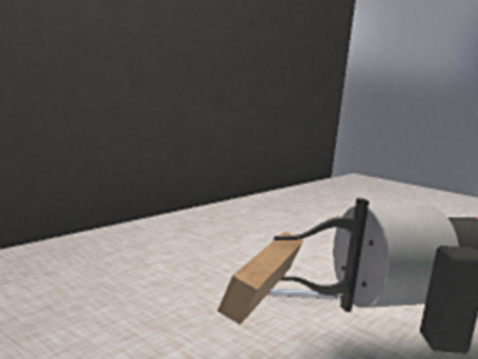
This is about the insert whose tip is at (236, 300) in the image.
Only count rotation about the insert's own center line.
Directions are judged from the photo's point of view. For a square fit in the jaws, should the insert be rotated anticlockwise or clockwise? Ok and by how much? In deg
Anticlockwise, 18°
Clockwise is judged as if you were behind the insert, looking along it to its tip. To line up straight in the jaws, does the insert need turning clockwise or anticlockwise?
Clockwise
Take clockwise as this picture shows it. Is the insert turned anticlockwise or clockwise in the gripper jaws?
Clockwise
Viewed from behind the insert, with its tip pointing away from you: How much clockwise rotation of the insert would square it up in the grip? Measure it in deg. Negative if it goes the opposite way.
18
